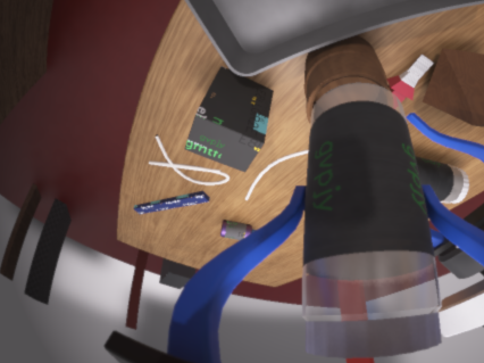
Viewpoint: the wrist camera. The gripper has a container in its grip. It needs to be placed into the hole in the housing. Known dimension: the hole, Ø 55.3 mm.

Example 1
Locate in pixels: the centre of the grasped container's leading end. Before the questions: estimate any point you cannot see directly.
(357, 117)
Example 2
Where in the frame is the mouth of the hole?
(350, 111)
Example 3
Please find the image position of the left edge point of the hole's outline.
(313, 119)
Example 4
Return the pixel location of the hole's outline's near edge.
(343, 79)
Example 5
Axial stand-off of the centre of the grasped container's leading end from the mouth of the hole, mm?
30.5 mm
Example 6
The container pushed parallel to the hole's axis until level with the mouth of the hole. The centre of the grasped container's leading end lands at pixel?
(351, 89)
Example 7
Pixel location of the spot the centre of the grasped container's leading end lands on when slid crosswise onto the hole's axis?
(356, 140)
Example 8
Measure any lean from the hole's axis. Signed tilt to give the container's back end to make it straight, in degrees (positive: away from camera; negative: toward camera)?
-5°
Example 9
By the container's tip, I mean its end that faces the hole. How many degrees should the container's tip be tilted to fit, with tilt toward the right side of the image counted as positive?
-5°
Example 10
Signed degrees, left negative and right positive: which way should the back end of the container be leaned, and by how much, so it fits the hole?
+5°
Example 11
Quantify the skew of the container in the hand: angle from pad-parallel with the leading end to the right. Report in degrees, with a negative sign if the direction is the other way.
-2
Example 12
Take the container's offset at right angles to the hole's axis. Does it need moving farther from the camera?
Yes.
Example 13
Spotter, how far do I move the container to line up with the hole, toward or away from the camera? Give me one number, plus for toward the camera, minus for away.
-18.5 mm
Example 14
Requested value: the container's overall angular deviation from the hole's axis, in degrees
7°
